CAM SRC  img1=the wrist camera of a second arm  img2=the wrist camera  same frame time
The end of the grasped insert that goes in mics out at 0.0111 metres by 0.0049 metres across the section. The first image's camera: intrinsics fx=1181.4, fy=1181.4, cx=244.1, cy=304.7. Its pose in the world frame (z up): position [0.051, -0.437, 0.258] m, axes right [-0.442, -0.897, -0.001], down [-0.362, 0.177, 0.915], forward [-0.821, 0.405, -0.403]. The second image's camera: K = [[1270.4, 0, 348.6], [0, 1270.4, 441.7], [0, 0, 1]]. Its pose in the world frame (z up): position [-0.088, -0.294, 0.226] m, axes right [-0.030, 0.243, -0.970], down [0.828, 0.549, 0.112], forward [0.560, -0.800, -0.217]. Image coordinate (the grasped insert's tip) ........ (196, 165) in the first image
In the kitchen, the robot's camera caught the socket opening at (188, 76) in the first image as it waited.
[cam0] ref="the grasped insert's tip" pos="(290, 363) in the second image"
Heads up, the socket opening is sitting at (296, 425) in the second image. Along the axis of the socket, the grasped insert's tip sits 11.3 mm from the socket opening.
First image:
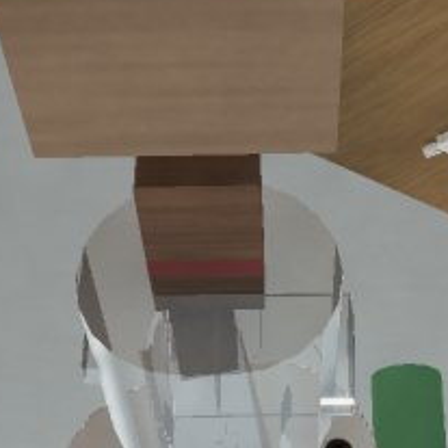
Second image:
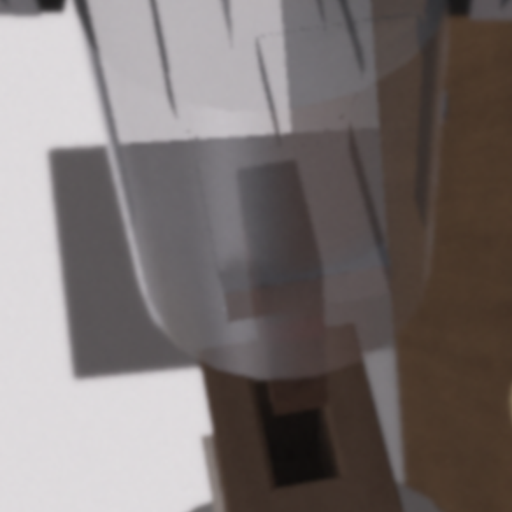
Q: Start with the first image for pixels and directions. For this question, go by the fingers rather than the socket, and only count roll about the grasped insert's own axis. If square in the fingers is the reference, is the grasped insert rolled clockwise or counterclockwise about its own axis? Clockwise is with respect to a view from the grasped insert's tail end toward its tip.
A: Counterclockwise
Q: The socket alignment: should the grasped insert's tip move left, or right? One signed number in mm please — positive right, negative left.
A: 0.1
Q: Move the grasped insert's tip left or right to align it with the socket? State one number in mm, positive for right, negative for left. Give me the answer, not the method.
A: 0.1
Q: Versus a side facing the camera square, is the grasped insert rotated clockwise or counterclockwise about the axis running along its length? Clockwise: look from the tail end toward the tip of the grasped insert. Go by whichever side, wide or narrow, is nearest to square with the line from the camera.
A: Counterclockwise
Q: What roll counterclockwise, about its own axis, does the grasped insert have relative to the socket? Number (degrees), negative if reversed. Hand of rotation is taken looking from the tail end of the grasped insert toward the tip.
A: 0
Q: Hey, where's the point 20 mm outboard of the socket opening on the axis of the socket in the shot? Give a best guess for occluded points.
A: (204, 222)
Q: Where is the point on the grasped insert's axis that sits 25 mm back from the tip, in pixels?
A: (213, 312)
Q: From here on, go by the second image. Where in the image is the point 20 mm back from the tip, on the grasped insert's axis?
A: (278, 220)
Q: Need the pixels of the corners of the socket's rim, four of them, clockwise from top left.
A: (253, 379), (315, 368), (340, 473), (275, 486)
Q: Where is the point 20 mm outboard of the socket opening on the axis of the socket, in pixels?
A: (286, 305)
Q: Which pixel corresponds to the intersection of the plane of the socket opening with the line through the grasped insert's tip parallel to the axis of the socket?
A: (295, 426)
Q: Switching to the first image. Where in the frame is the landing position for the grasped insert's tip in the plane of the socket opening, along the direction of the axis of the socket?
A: (187, 77)
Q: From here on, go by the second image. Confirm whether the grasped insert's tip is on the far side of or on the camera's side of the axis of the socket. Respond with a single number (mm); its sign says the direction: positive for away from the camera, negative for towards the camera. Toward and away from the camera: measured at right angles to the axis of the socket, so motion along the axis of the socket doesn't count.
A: -0.1
